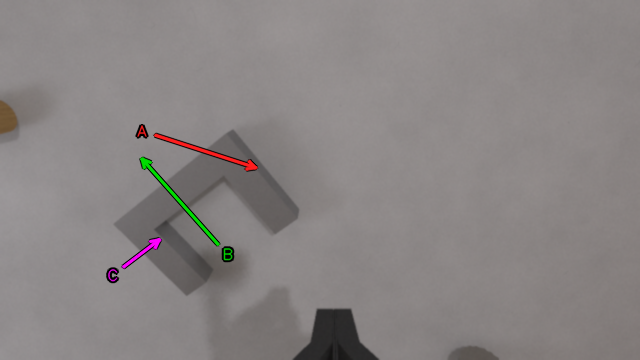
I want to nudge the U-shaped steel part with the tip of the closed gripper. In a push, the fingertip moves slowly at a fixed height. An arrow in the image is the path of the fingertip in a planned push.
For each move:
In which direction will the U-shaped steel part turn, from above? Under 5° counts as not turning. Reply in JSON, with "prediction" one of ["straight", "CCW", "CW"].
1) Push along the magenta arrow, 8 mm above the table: {"prediction": "straight"}
